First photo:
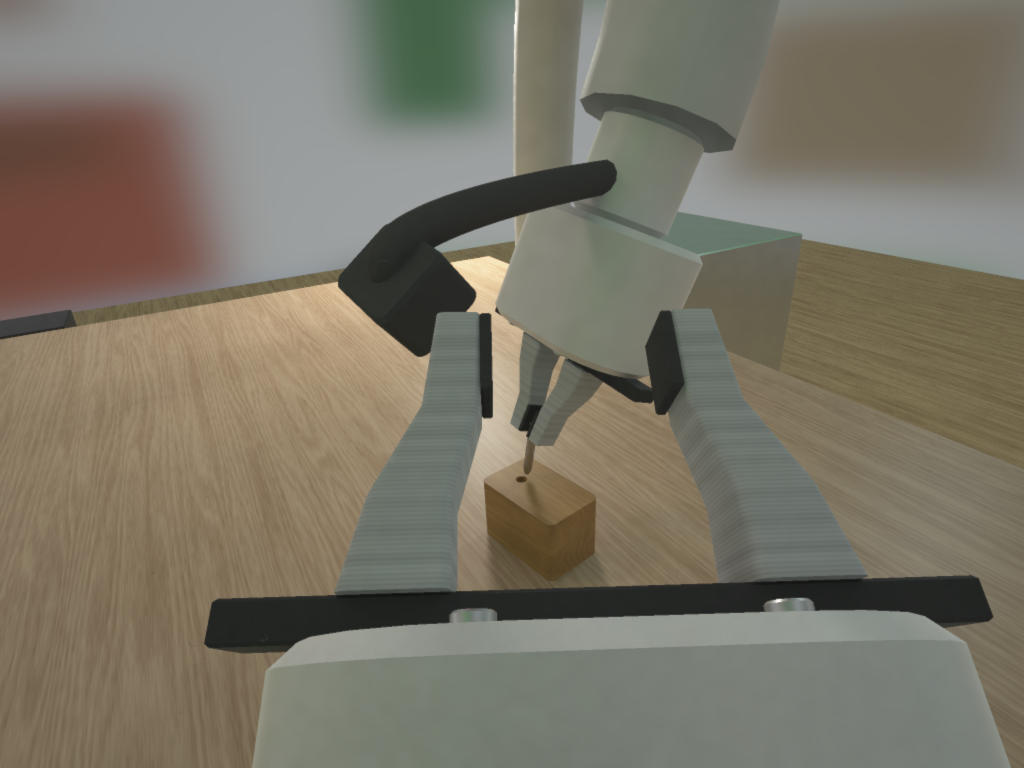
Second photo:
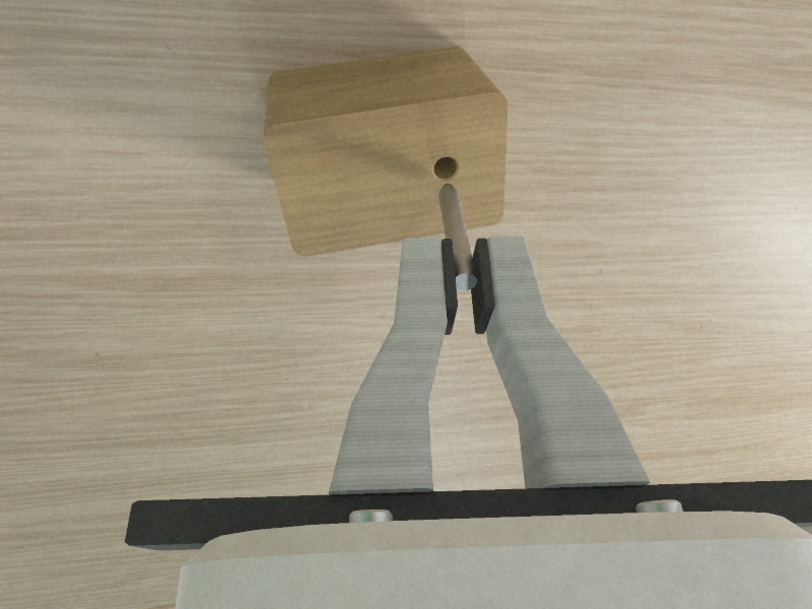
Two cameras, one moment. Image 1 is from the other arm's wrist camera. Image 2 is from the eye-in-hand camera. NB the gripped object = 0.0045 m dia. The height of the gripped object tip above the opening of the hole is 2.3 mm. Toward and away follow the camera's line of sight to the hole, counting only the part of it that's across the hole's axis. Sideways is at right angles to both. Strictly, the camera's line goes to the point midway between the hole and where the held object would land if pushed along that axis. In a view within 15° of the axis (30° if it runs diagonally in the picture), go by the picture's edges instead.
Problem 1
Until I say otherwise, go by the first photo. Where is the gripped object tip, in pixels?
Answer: (526, 472)
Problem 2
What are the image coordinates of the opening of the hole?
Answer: (521, 479)
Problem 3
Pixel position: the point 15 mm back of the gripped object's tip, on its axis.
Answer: (530, 448)
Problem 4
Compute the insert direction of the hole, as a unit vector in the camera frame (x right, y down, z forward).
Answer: [0.04, 0.90, 0.43]
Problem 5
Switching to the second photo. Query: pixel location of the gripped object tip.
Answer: (447, 188)
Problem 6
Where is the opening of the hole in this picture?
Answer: (445, 168)
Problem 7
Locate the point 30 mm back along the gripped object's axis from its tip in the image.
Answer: (464, 277)
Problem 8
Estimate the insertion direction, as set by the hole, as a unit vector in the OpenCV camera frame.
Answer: [-0.17, -0.64, 0.75]
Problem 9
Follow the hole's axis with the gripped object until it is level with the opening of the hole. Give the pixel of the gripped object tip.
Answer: (445, 183)
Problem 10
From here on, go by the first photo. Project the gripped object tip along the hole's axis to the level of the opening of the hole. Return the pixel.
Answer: (527, 476)
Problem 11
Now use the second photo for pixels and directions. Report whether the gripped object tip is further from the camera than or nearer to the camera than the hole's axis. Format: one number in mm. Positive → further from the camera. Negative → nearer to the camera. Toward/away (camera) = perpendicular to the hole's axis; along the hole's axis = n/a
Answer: 3
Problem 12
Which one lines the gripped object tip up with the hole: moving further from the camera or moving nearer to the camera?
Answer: nearer
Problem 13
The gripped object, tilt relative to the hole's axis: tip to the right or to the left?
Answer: right
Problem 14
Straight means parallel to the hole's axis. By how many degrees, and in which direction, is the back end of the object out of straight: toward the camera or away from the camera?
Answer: 2°, away from the camera
